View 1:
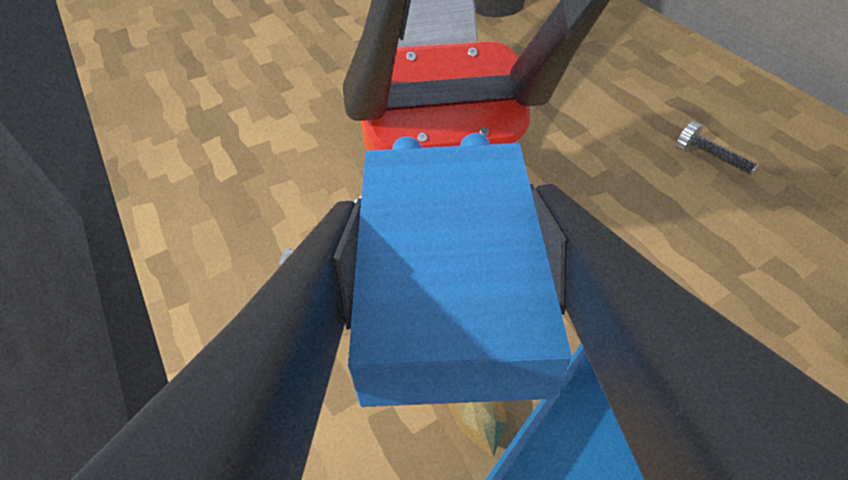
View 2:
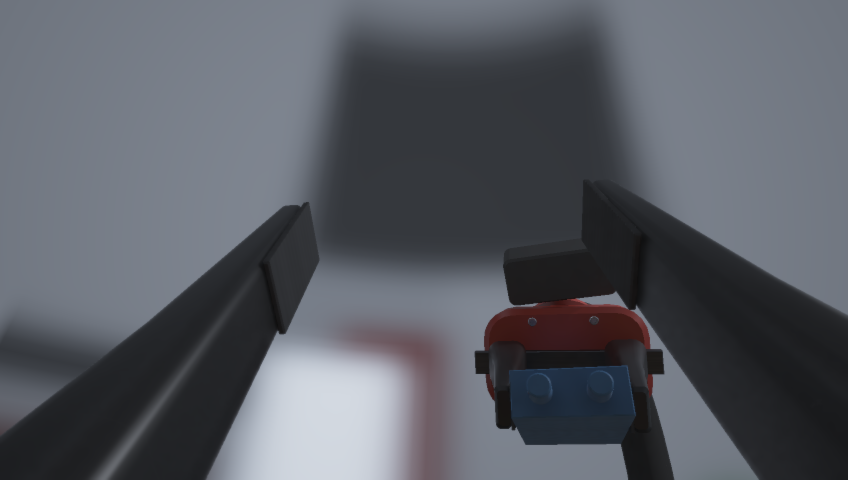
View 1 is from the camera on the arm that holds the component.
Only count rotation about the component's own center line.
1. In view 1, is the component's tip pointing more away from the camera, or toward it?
away

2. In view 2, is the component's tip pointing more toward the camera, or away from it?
toward

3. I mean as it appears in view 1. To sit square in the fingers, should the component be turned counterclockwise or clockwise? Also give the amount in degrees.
2° counterclockwise

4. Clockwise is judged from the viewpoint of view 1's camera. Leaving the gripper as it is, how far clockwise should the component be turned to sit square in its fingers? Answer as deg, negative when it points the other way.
-2
